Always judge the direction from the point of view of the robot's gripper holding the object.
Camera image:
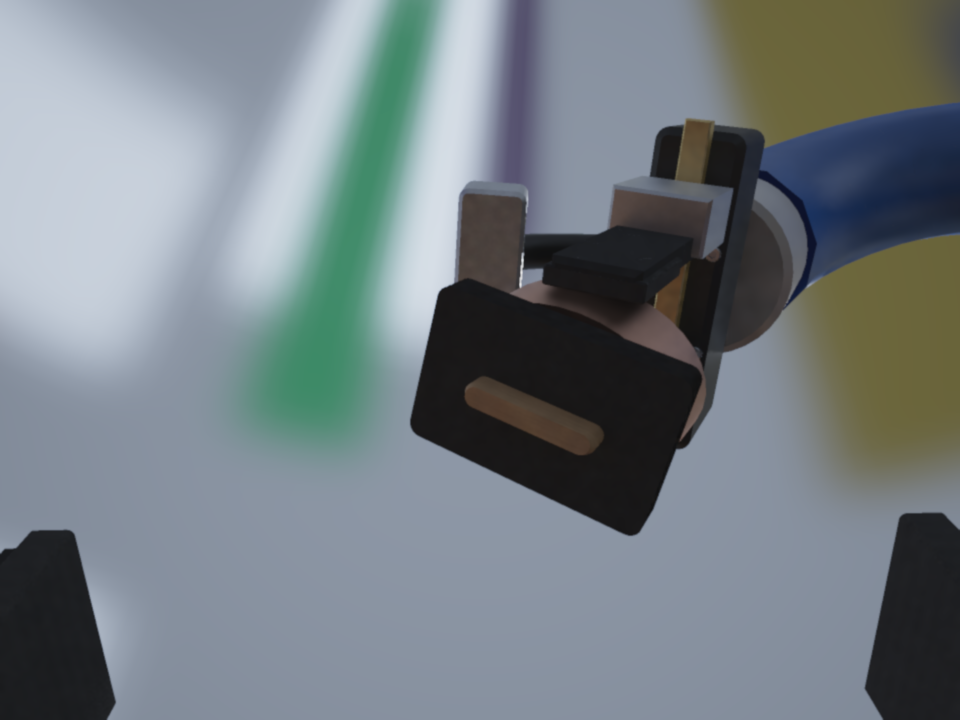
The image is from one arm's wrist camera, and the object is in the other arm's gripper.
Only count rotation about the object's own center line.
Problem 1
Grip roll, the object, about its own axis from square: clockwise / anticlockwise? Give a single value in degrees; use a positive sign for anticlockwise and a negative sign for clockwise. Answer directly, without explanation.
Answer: 9.1
